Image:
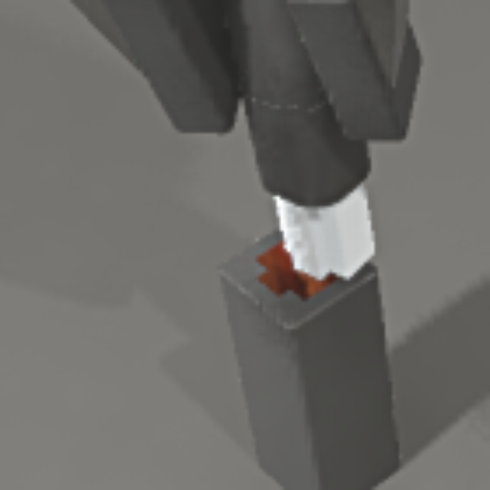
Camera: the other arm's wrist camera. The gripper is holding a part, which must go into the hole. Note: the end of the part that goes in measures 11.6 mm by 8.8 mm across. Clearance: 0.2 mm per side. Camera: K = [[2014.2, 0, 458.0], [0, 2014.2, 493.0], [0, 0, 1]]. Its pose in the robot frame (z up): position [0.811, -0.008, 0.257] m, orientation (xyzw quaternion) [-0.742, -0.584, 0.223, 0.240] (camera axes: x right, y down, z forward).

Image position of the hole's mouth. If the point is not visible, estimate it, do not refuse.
(297, 267)

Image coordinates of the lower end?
(331, 253)

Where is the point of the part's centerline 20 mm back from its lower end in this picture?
(311, 147)

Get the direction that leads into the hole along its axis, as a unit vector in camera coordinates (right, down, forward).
[0.05, 0.62, 0.78]

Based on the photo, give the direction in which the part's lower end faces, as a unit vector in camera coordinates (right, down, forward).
[0.09, 0.65, 0.75]

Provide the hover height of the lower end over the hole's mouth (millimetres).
1

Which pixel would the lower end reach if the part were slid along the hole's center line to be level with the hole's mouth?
(331, 255)

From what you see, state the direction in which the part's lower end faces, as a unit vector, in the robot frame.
[0.06, 0.03, -1.00]

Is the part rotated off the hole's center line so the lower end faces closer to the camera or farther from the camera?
closer

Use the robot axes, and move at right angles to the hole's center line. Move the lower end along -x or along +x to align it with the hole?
+x

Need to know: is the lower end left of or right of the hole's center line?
right

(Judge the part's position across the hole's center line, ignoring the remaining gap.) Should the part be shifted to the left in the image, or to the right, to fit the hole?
It should be shifted to the left.

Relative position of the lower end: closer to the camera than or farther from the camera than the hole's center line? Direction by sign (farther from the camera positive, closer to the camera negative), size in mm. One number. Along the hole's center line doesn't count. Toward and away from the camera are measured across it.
2

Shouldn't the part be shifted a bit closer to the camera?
Yes

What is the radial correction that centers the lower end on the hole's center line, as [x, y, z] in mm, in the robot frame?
[1.2, -5.3, 0.0]

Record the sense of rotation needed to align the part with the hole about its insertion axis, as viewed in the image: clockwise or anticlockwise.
clockwise

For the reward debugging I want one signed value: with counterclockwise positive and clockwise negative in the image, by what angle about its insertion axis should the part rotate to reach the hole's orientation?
-12°
